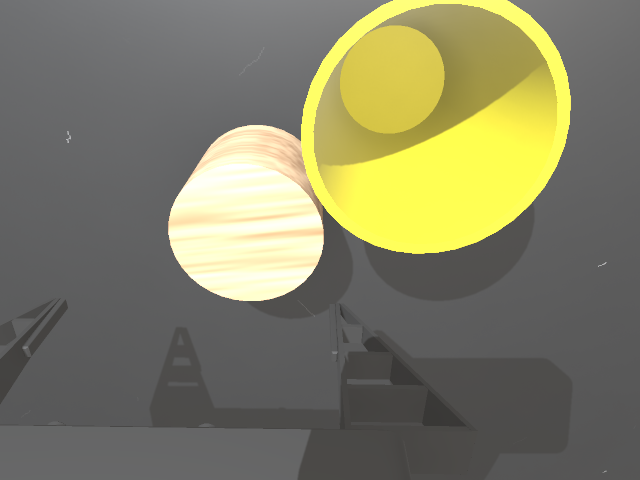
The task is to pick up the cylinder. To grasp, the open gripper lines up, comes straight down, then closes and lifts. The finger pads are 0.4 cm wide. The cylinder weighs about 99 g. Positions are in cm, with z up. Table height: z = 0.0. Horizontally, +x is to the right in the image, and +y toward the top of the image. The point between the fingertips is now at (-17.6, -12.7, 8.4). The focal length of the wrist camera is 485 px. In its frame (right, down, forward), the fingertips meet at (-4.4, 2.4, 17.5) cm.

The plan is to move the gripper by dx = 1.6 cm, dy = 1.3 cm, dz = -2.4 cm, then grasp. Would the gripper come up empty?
Yes.
